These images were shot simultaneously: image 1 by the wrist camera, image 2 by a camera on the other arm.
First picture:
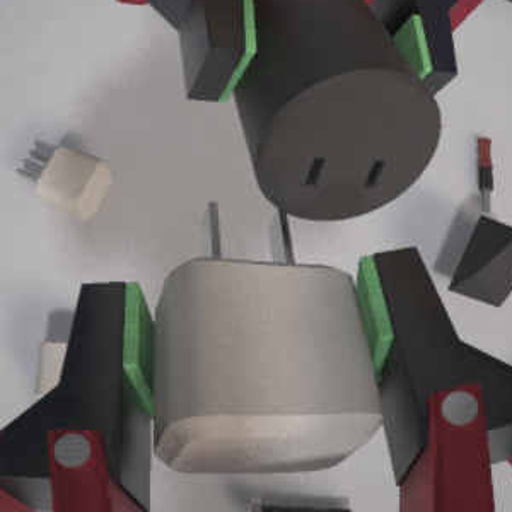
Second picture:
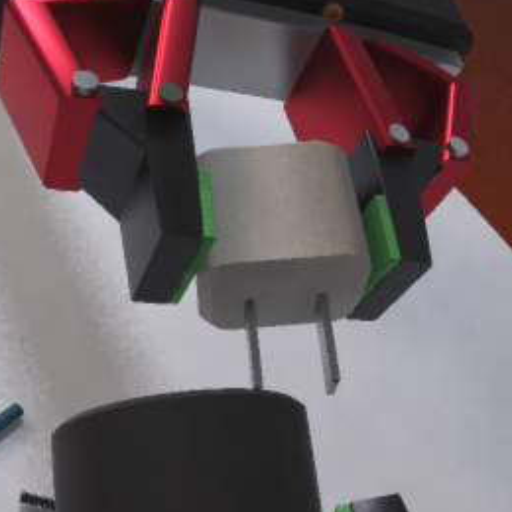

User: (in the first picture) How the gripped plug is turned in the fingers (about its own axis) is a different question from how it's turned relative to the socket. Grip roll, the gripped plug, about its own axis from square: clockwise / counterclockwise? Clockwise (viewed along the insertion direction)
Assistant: clockwise
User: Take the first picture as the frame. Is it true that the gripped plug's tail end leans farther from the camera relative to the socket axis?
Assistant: yes
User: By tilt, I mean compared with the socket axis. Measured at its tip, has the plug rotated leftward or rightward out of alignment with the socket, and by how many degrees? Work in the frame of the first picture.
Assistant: Rightward, 6°
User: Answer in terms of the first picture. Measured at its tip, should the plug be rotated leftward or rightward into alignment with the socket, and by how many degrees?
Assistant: Leftward, 6°
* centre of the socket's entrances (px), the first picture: (345, 174)
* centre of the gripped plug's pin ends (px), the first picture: (243, 214)
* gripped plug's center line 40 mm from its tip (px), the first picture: (265, 422)
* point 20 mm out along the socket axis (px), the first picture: (378, 252)
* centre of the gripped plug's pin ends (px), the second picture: (296, 392)
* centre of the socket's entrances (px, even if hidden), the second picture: (179, 430)
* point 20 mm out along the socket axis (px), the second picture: (166, 310)
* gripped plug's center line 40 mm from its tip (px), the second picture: (268, 196)
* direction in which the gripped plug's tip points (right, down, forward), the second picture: [0.01, 0.85, -0.53]
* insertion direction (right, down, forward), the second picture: [0.08, 0.89, -0.45]
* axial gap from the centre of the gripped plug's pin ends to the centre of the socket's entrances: 0.5 cm
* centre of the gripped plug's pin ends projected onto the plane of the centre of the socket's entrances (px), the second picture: (301, 423)
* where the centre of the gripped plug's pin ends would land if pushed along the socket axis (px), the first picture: (238, 194)
